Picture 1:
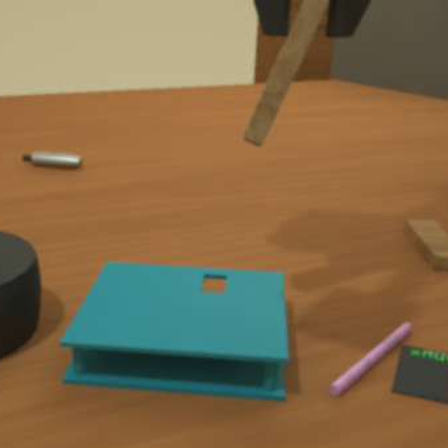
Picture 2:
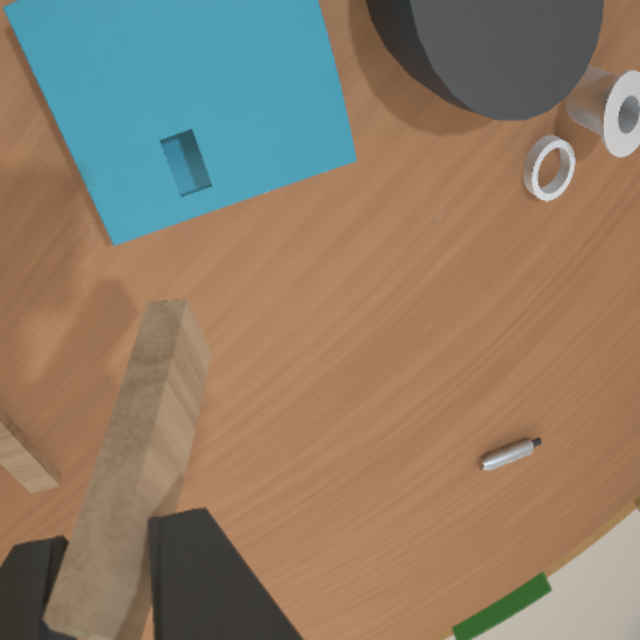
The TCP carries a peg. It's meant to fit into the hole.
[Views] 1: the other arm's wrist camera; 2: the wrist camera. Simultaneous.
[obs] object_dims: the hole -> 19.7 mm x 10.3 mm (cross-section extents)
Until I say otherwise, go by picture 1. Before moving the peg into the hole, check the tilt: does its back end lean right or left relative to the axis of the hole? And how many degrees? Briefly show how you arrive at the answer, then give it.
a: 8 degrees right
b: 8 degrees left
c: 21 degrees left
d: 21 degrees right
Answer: Tip at (251, 142)
50 mm back along its center line: (305, 22)
If it were straight, that would be at (259, 11)
The difference has a component of 47.5 px right
At about 2.59 px/mm, that's 47.5 / 2.59 = 18.3 mm
Its back end leans asin(18.3 / 50) = 21° that way, so its tip points left
Answer: d
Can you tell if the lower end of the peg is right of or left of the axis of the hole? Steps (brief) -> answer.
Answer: Tip at (251, 142), hole at (214, 283)
Gap along the axis ≈ 60.4 mm
Pushed straight in, it lands at (242, 276)
Its miss has a component of 27.7 px right
Scale that way ≈ 2.23 px/mm
Offset = 27.7 / 2.23 = 12.4 mm
Answer: right
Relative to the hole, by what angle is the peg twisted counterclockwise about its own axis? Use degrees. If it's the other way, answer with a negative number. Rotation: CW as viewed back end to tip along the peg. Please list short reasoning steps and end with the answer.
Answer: Across its tip, its midline runs from (244, 139) to (258, 145)
Matched to the hole, that would run from (244, 139) to (258, 145)
So it's rolled about 0°
Answer: 0
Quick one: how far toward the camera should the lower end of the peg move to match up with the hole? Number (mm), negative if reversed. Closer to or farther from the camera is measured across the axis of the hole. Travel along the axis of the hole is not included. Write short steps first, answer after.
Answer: Picture 1: tip at (251, 142), hole at (214, 283)
Picture 2: tip at (181, 324), hole at (186, 163)
Let g be the gap along the axis, d the offset away from picture 1's camera, and s the offset to the right in picture 1
s ≈ 12.4 mm
In picture 1 it looks 59.1 mm out along the axis: 0.92 g + 0.39 d - 0.01 s = 59.1
In picture 2 it looks 30.9 mm out along the axis: 0.37 g + 0.93 d + 0.01 s = 30.9
Solving: g = 60.6 mm, d = 9.0 mm
Answer: 9.0
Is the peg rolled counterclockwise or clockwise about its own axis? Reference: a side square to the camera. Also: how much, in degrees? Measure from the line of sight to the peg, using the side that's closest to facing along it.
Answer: counterclockwise, 2 degrees
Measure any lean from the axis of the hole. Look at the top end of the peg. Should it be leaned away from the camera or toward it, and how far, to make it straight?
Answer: Toward the camera, 9 degrees
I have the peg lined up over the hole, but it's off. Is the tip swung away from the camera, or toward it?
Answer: Toward the camera.
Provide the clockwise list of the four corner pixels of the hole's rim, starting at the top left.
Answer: (204, 274), (227, 275), (224, 292), (200, 291)
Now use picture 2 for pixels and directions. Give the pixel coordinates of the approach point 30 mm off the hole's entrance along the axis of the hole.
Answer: (202, 205)
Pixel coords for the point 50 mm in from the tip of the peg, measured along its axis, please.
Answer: (117, 558)
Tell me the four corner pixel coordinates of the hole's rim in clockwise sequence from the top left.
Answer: (159, 140), (192, 128), (212, 186), (181, 197)
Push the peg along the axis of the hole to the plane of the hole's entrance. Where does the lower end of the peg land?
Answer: (159, 204)
